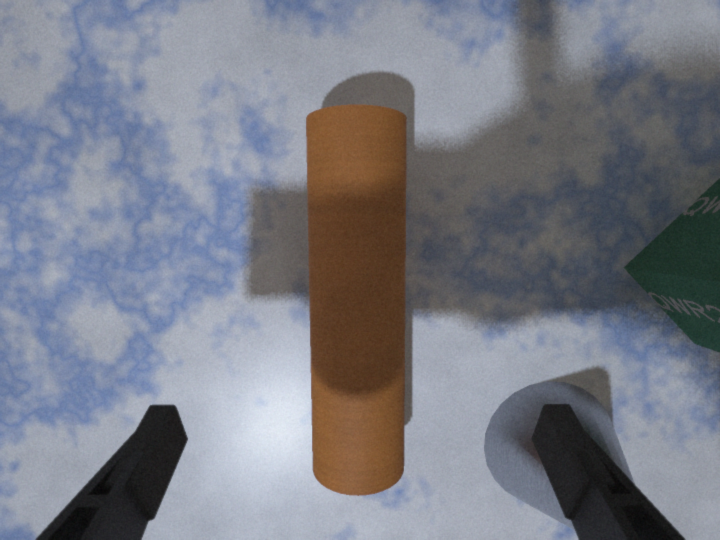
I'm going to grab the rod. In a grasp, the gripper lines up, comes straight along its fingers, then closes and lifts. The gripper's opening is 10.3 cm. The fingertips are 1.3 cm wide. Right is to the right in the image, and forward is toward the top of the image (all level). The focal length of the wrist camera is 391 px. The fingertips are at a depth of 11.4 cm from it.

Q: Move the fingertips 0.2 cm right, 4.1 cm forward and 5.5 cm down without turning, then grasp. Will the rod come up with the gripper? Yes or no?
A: Yes
